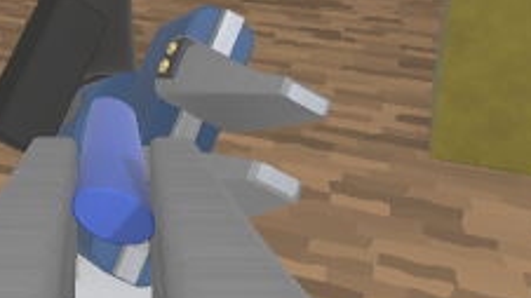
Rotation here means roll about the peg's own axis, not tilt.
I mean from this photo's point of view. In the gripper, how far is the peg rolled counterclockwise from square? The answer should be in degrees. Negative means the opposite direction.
-20

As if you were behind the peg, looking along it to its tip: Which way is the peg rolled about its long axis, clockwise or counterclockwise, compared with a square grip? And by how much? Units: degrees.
Clockwise, 20°

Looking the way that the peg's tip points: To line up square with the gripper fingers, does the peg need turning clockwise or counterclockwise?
Counterclockwise

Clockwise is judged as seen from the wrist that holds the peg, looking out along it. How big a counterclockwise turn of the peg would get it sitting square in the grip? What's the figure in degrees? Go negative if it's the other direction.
20
